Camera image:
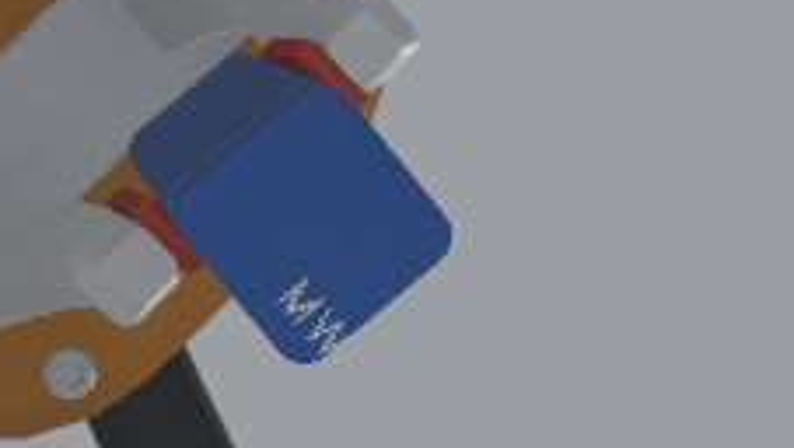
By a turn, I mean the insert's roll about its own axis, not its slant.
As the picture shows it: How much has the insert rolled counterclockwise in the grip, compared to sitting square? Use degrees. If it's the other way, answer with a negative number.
-4

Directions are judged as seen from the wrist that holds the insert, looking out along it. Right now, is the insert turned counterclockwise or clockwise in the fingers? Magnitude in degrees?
counterclockwise, 4°

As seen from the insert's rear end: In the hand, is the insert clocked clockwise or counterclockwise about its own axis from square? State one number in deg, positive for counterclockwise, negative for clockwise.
4
